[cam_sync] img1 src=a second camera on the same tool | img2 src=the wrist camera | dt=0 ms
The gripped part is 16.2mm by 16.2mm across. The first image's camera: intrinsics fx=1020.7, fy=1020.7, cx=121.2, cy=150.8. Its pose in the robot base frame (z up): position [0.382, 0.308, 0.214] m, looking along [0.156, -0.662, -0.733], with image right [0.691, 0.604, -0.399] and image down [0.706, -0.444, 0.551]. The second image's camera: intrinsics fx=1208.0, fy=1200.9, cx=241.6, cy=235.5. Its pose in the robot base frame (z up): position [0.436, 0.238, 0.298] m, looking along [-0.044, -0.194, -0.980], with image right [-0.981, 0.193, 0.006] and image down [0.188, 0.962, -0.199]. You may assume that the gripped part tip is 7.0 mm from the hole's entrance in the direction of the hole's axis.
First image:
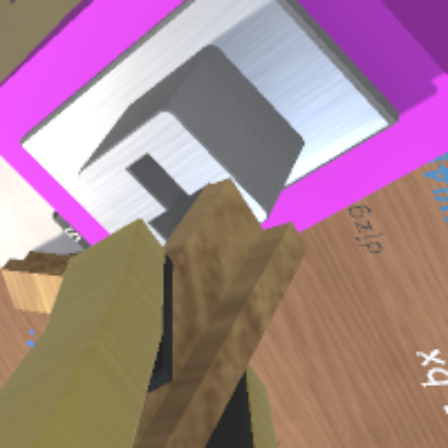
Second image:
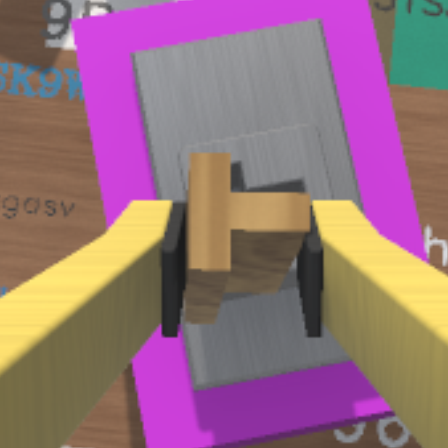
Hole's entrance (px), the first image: (170, 195)
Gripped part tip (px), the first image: (243, 221)
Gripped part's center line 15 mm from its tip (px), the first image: (209, 275)
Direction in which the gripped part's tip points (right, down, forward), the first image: [0.44, -0.51, 0.74]
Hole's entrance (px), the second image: (261, 202)
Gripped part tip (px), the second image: (230, 278)
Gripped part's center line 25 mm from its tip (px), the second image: (238, 250)
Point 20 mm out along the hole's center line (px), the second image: (263, 176)
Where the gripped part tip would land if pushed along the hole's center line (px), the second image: (230, 284)
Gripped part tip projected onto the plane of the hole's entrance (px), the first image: (256, 196)
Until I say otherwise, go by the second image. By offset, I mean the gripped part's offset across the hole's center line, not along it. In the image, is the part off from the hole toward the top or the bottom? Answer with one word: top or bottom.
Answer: bottom
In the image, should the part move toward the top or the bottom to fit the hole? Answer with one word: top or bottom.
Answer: top
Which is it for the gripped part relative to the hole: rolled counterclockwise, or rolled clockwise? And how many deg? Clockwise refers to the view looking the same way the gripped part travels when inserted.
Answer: Clockwise, 11 degrees
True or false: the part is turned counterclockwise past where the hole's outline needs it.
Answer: False
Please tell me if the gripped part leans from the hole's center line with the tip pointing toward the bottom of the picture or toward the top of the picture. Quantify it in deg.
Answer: Down, 1 degree
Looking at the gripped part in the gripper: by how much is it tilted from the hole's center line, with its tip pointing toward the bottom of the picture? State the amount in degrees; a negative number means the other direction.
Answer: 1
